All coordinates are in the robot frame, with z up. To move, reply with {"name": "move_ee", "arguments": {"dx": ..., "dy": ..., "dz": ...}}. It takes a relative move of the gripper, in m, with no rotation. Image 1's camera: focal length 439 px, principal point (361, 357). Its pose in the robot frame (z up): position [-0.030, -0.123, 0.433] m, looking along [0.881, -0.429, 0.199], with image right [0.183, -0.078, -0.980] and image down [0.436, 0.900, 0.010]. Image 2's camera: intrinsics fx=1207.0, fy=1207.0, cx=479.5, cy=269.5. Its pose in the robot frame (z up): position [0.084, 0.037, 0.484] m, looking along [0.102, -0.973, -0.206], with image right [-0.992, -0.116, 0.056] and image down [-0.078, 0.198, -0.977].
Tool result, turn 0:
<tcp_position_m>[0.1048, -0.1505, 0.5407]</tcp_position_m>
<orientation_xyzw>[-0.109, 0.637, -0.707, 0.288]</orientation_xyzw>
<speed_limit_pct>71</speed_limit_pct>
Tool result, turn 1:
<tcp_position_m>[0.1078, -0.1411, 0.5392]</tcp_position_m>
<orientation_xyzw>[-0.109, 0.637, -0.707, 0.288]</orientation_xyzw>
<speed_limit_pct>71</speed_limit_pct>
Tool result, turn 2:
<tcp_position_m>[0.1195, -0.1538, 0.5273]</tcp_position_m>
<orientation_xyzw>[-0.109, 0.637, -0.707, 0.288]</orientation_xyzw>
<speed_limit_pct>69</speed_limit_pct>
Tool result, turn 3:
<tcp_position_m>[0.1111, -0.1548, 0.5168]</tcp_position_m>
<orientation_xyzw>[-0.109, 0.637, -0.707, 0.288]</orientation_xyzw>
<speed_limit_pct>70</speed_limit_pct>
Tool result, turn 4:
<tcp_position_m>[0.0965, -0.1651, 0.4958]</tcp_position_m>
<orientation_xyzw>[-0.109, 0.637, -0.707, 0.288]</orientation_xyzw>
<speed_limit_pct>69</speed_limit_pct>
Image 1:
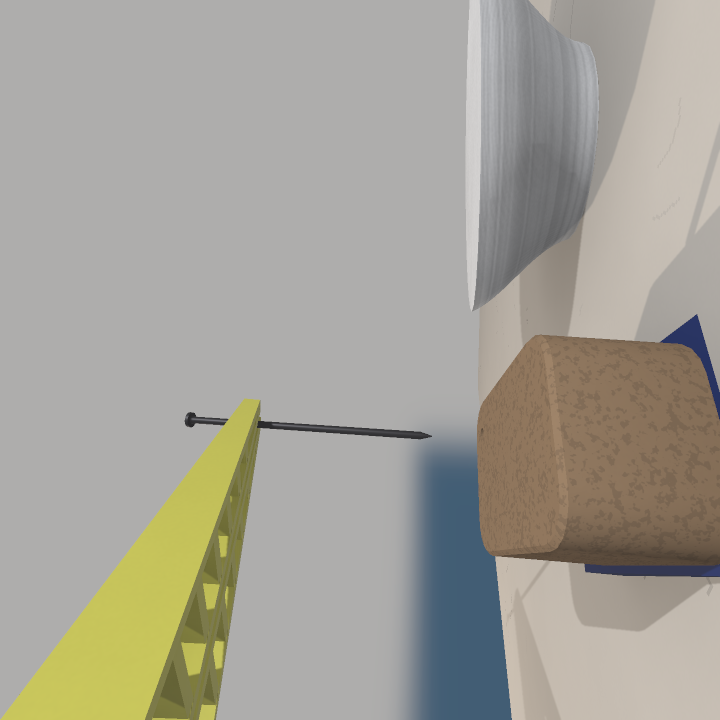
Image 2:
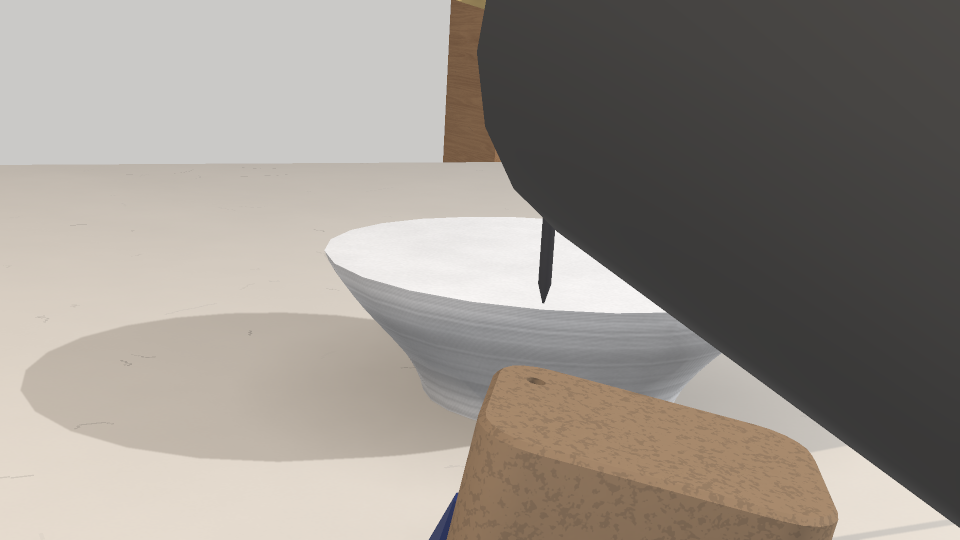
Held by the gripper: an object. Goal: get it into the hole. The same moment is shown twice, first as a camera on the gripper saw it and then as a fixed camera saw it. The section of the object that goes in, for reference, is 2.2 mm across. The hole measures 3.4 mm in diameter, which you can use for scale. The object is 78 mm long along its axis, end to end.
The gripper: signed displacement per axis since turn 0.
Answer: [-0.0083, -0.0146, -0.0449]

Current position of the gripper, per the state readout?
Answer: [0.0965, -0.1651, 0.4958]

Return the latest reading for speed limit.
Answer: 69%

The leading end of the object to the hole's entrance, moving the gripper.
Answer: {"name": "move_ee", "arguments": {"dx": 0.0004, "dy": -0.0011, "dz": -0.0138}}
